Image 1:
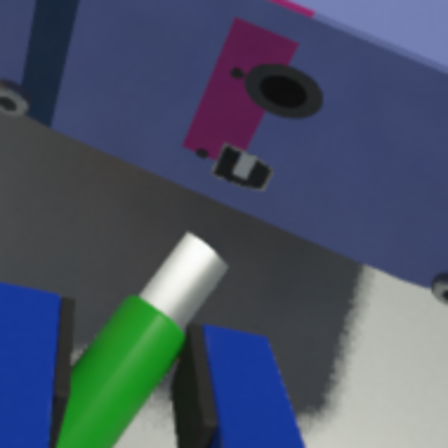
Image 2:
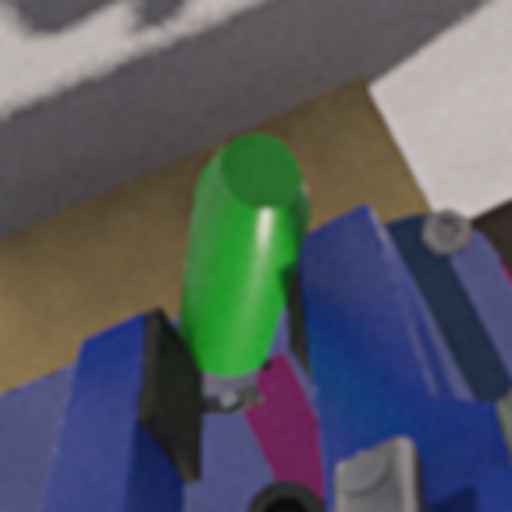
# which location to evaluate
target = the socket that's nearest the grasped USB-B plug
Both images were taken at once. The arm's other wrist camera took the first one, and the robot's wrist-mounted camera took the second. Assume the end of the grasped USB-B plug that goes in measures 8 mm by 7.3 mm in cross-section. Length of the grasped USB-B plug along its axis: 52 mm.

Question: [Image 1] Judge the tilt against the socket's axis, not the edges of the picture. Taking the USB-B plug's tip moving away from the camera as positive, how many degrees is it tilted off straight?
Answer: -9.1°

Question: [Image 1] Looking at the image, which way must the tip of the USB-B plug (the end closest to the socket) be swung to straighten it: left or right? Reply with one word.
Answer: left

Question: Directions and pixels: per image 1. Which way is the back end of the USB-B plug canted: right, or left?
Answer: It's canted left.

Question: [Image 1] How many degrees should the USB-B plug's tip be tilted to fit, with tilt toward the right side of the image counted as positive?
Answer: -15.2°

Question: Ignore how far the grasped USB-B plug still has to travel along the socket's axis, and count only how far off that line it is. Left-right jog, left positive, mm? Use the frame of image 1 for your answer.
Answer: -1 mm
